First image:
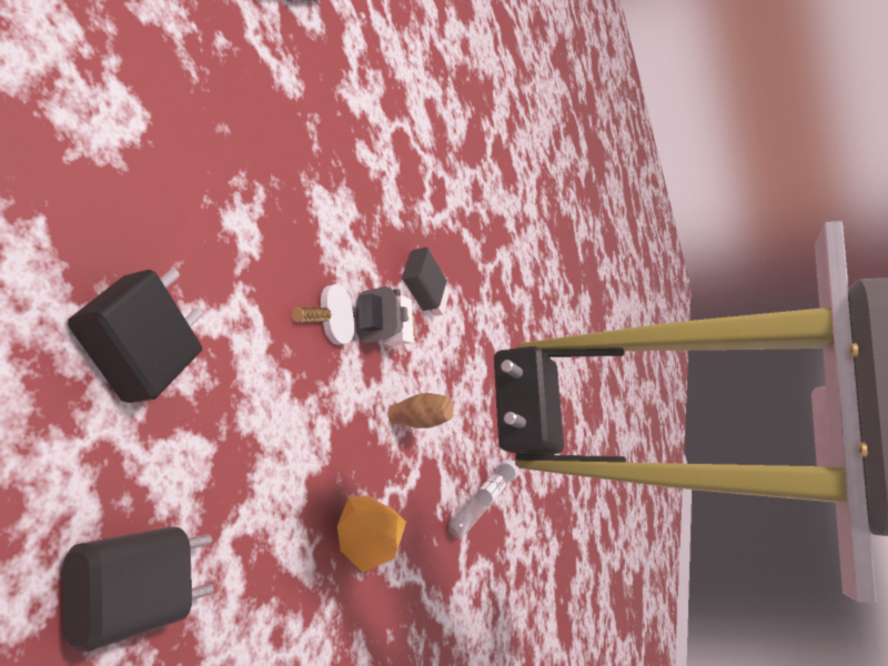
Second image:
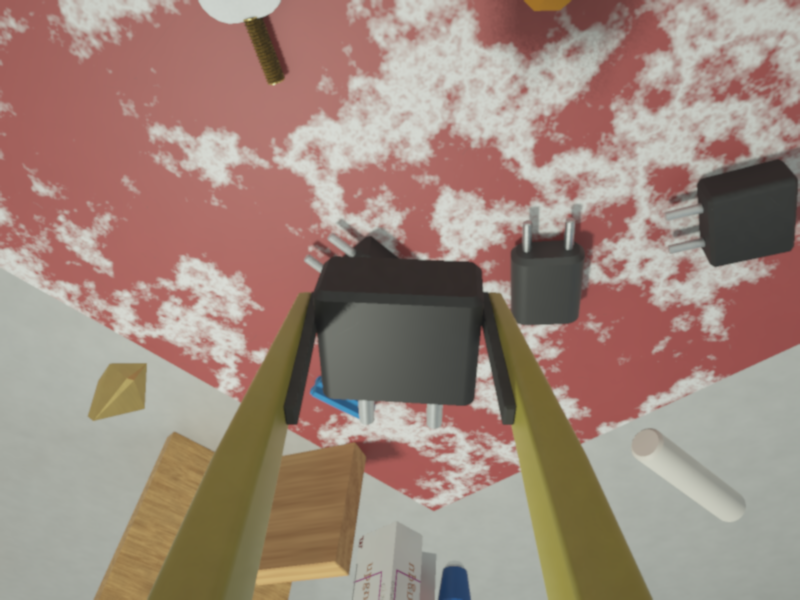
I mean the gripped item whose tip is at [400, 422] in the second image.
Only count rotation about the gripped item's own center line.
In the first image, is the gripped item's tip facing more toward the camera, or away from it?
toward
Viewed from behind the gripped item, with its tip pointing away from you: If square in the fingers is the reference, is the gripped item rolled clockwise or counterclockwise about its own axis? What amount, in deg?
5° clockwise
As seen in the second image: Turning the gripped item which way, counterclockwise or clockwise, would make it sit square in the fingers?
counterclockwise
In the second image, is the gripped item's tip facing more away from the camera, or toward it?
away
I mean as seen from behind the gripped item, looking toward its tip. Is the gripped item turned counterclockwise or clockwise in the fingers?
clockwise
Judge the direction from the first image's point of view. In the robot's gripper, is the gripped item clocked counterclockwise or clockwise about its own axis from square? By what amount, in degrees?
5° counterclockwise
